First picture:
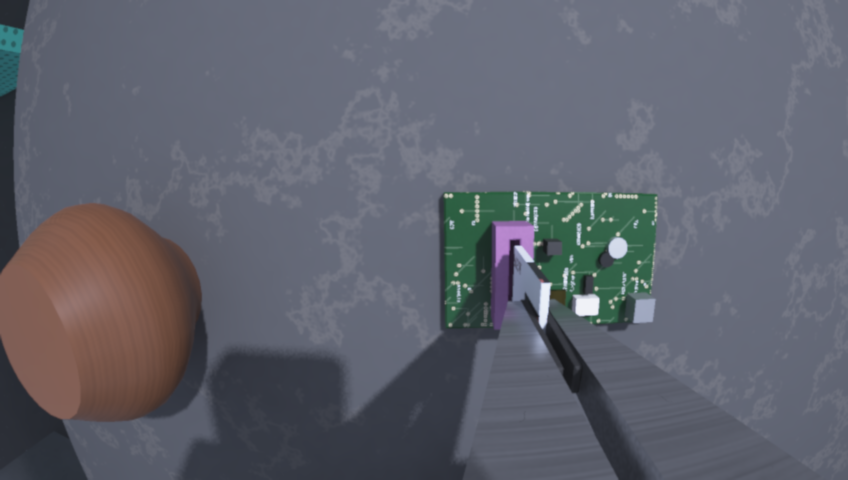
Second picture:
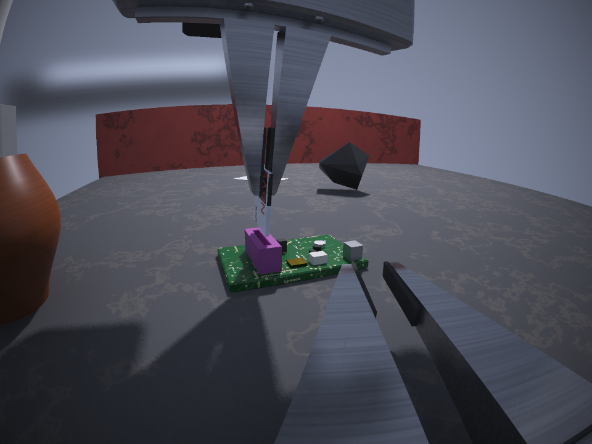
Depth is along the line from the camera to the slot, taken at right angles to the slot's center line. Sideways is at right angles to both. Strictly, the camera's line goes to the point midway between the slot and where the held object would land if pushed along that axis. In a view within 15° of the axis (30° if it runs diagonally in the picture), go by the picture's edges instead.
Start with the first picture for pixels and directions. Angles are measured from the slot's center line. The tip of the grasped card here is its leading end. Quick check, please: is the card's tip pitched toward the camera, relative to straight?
Yes
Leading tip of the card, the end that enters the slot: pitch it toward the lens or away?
Away
